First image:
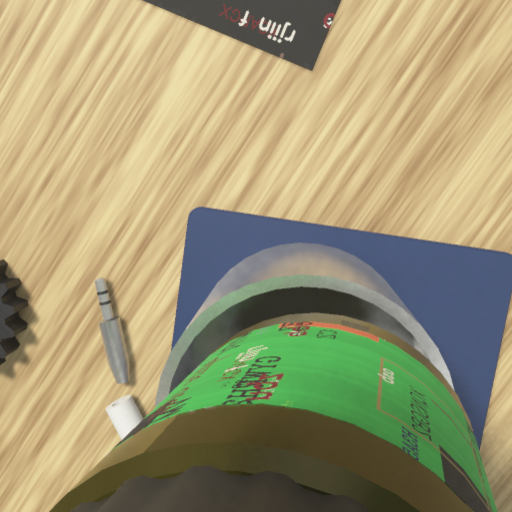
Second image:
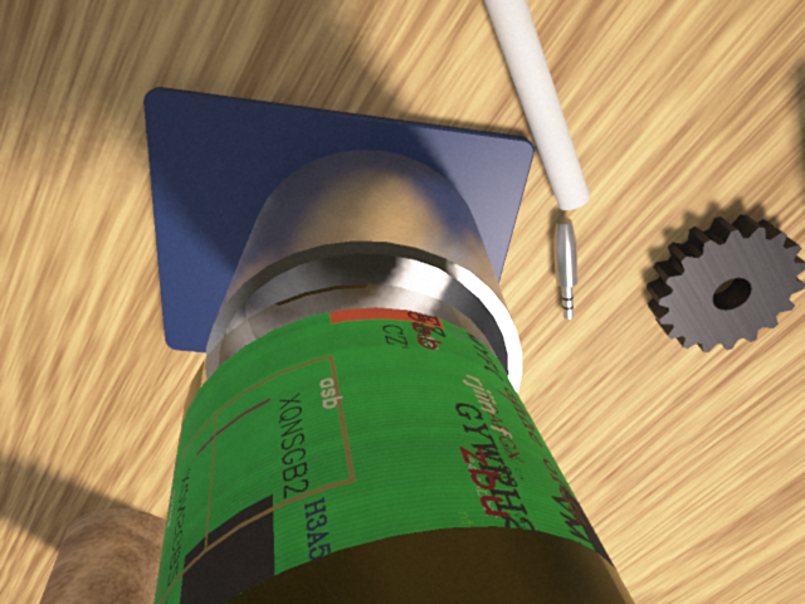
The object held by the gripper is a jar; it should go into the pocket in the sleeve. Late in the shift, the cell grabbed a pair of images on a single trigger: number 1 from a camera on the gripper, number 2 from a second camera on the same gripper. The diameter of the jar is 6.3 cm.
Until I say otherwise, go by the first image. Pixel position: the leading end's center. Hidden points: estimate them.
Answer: [320, 457]
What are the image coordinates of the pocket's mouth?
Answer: [304, 423]
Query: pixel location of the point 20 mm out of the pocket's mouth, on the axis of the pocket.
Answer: [305, 467]
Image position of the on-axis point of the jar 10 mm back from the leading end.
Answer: [313, 481]
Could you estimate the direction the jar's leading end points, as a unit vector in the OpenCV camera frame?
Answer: [0.21, -0.11, 0.97]
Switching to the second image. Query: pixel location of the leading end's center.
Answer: [349, 412]
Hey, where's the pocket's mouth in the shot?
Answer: [365, 381]
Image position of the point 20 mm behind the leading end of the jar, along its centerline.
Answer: [364, 492]
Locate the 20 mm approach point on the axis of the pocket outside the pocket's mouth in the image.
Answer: [365, 449]
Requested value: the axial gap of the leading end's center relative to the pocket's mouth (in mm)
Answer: 12.0 mm
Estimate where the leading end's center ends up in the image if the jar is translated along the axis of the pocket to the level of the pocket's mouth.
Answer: [351, 374]
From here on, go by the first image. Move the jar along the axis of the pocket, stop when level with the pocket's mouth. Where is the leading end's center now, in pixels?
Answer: [318, 432]
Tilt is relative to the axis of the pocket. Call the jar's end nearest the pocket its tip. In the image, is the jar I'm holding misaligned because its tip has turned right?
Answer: Yes
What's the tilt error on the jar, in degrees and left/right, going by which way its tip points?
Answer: 9° right
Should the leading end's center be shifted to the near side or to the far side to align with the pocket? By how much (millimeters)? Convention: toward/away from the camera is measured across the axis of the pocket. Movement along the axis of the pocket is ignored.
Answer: near side, 2.3 mm
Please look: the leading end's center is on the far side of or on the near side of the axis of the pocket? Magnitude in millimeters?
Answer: far side, 2.3 mm
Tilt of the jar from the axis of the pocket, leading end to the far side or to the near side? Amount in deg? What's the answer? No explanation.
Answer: far side, 1°
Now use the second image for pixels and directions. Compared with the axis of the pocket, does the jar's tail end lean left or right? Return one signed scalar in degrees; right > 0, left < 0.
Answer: 9
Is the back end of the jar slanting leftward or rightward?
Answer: It slants rightward.
